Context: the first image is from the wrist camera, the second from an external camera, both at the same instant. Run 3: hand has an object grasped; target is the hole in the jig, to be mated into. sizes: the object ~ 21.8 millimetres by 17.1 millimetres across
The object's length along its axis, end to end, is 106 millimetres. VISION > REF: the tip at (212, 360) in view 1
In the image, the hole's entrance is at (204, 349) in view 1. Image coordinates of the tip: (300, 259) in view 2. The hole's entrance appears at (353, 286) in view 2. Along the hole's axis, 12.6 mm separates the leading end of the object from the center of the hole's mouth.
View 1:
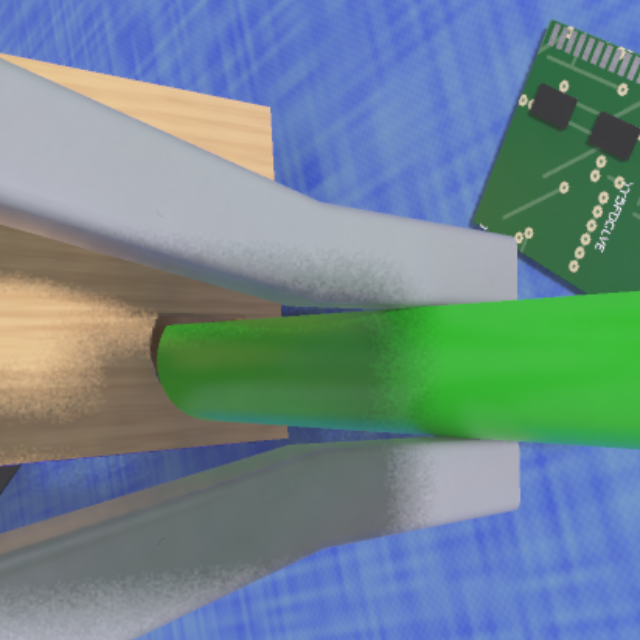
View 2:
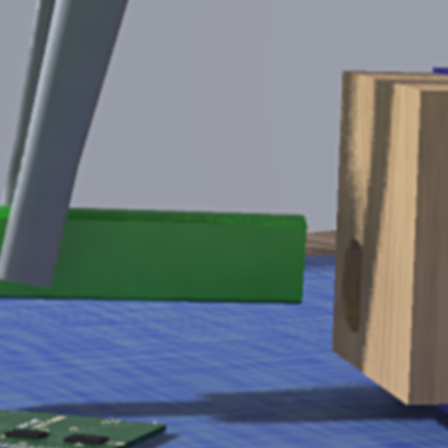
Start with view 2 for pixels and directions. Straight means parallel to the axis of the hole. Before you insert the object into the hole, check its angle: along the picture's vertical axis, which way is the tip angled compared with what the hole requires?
Down
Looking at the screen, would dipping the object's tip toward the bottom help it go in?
No
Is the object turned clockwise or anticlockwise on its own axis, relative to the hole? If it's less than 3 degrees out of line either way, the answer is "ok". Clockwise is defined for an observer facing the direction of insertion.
ok
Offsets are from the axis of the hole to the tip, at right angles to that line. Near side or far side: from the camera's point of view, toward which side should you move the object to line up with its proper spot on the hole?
Near side
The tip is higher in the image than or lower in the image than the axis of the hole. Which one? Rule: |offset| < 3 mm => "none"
higher
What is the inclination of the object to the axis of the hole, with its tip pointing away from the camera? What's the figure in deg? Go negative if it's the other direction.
-3
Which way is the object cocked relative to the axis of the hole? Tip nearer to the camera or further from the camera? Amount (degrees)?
nearer, 3 degrees
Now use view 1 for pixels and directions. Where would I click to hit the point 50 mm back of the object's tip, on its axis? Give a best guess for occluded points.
(392, 357)
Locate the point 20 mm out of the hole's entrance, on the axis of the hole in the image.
(263, 341)
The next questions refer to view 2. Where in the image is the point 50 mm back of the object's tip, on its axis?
(88, 254)
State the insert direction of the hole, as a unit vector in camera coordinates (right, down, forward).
[0.93, 0.02, 0.37]
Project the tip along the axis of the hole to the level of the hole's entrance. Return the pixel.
(351, 259)
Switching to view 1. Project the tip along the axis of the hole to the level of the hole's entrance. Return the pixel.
(176, 364)
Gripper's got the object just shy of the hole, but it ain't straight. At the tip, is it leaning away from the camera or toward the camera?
Away
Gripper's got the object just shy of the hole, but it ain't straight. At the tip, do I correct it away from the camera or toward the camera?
Toward
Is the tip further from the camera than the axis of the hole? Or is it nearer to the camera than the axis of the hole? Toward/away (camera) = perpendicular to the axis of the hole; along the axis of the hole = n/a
nearer
